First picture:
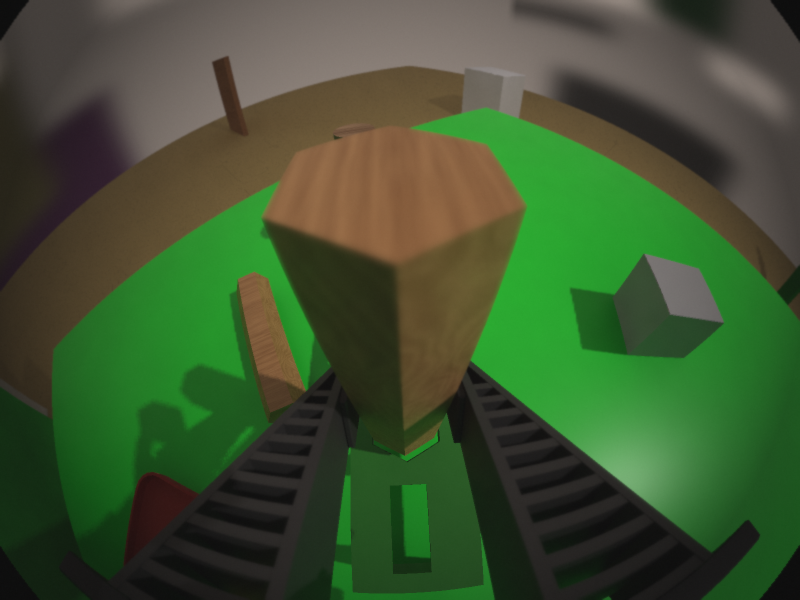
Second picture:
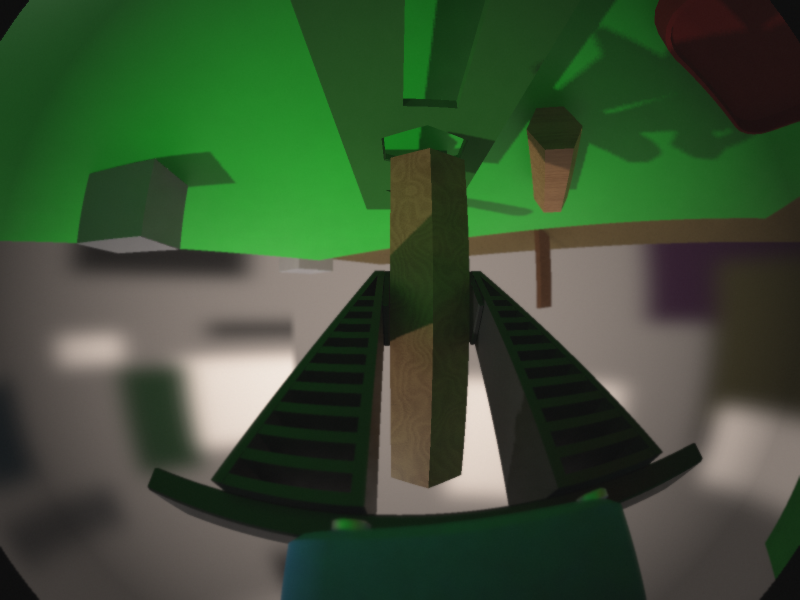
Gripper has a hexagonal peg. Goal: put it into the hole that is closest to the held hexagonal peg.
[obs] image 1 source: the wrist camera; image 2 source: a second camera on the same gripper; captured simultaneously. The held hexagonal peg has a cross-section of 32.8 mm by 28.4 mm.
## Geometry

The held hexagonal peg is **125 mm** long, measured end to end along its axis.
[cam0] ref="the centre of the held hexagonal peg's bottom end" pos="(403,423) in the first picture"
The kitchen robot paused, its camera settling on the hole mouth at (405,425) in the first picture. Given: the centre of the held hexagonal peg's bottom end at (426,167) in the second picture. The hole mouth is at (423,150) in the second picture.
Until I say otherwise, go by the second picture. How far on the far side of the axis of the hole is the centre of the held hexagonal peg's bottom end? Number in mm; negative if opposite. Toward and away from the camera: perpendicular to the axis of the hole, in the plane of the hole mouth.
-1

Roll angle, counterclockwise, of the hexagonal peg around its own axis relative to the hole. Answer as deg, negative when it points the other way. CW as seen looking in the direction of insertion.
0

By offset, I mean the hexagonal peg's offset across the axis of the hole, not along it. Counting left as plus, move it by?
1 mm

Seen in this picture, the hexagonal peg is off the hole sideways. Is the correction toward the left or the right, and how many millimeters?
Toward the left, 1 mm

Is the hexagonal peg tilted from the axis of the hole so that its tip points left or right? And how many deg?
0°
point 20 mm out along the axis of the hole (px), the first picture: (405,415)
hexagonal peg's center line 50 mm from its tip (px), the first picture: (401,389)
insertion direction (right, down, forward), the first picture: [0.02, 0.62, 0.79]
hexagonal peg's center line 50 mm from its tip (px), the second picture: (428,289)
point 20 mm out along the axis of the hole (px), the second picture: (424,193)
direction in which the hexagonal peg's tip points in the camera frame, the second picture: [0.00, -1.00, 0.02]
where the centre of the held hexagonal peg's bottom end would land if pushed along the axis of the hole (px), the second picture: (425,149)
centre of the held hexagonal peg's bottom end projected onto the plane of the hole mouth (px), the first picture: (403,426)
